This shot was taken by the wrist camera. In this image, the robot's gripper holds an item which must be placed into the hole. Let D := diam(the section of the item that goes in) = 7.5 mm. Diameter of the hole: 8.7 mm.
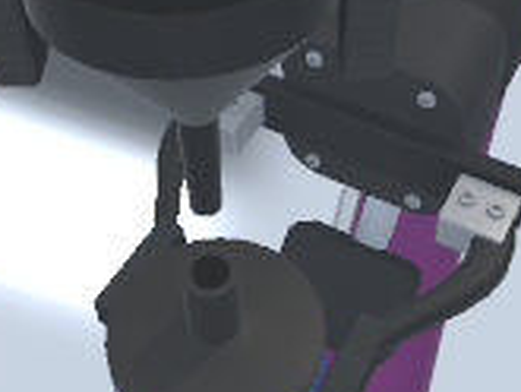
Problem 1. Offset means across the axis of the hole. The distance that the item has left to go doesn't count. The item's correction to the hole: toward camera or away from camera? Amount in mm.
Away from camera, 6 mm.
